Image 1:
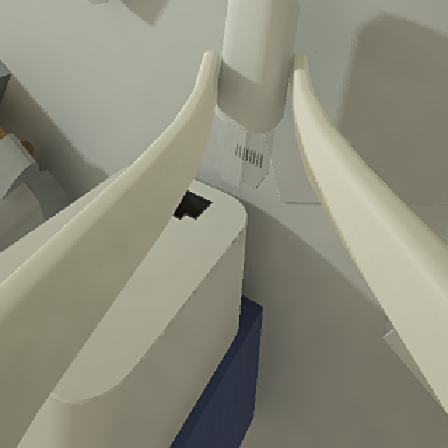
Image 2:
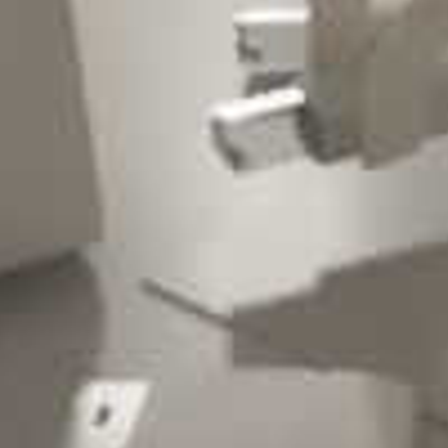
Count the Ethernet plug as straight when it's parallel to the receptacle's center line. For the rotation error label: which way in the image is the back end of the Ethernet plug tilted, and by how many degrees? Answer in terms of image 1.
Right, 3°
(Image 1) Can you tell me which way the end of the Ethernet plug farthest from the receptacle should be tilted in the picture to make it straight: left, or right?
Left
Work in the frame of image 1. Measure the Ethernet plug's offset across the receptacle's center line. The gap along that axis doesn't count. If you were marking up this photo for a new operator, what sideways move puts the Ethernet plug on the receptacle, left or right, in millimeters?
Left, 13.8 mm
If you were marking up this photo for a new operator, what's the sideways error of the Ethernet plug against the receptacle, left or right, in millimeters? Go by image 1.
Right, 13.8 mm
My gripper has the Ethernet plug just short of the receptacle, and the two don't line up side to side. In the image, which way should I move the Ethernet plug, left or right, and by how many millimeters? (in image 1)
Left, 13.8 mm
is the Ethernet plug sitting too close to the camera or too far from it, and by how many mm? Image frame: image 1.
too close to the camera, 16.9 mm
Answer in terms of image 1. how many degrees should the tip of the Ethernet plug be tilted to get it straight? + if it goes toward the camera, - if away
+3°
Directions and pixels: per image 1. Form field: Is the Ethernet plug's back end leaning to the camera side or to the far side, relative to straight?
The back end leans 3° to the camera side.
